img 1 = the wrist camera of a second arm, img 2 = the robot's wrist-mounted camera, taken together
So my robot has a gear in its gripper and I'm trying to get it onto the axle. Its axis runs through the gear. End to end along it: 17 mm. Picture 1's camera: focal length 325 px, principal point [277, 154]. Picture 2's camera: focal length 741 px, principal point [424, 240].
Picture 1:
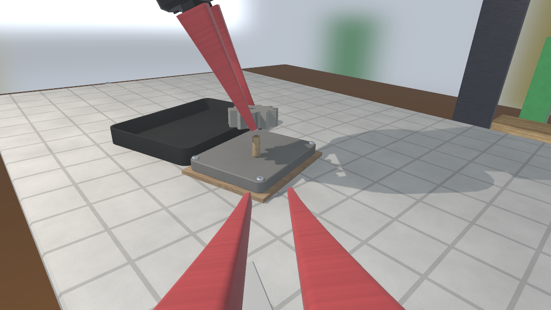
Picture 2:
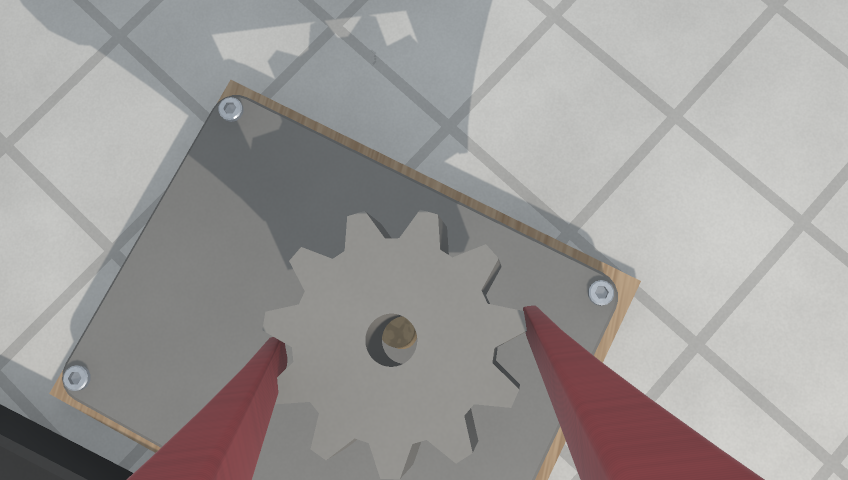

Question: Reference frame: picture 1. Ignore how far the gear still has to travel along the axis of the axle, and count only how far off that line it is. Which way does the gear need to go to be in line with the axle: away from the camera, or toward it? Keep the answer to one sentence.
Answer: It needs to go away from the camera.

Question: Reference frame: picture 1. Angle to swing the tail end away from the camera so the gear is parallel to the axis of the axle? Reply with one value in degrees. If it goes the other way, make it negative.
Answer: -6

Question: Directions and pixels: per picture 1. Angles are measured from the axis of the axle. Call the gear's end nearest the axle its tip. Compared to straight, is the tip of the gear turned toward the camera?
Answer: Yes
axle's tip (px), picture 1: [256, 136]
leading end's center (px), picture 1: [253, 124]
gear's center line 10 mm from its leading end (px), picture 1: [253, 115]
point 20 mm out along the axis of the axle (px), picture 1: [256, 117]
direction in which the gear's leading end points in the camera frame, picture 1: [-0.01, 0.95, 0.30]
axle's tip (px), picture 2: [396, 329]
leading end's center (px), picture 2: [405, 339]
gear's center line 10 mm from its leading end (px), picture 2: [397, 340]
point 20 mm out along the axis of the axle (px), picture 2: [390, 324]
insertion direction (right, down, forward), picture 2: [0.03, 0.17, 0.99]
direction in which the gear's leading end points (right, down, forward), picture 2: [0.14, 0.13, 0.98]
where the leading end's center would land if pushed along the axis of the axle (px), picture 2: [408, 341]
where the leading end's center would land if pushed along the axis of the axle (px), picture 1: [253, 136]

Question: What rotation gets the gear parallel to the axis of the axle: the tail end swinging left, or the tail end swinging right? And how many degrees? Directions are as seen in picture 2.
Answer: right, 6°
